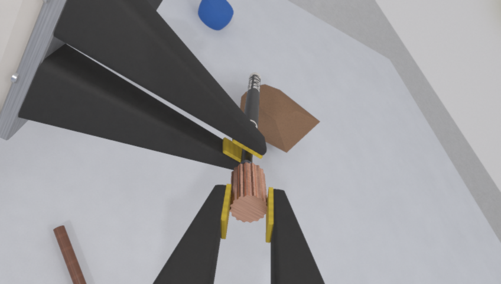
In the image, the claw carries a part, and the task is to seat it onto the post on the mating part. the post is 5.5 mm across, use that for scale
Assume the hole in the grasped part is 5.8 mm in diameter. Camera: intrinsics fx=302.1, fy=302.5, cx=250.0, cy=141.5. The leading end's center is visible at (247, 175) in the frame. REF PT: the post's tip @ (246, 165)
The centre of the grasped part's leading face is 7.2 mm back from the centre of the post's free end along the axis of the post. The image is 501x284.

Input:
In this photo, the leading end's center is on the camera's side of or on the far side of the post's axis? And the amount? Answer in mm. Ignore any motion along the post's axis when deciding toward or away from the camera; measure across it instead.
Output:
0 mm
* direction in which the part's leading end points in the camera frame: [-0.03, -0.55, 0.84]
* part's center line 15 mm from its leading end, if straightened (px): (245, 198)
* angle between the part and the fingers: 6°
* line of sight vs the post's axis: 35°
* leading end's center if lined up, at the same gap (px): (245, 175)
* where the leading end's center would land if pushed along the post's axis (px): (248, 166)
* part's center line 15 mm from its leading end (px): (248, 200)
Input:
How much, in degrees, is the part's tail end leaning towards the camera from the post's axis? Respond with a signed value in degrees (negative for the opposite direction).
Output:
-3
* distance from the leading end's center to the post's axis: 1 mm
